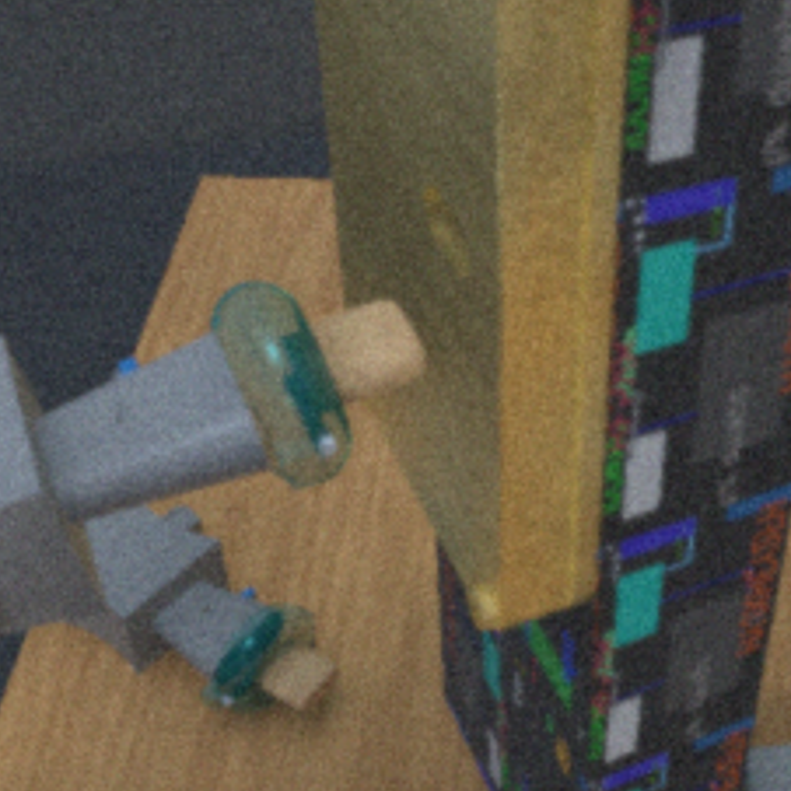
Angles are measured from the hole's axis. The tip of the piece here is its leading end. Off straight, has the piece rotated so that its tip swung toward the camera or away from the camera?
Toward the camera
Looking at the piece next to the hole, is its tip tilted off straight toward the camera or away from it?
Its tip is tilted off toward the camera.
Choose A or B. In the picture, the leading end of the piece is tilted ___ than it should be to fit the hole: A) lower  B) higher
B
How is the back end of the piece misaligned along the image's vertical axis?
Tilted down
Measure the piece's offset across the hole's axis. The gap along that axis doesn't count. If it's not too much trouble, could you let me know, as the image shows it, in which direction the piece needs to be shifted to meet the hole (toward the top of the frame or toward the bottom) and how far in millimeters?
Toward the top of the frame, 11.7 mm
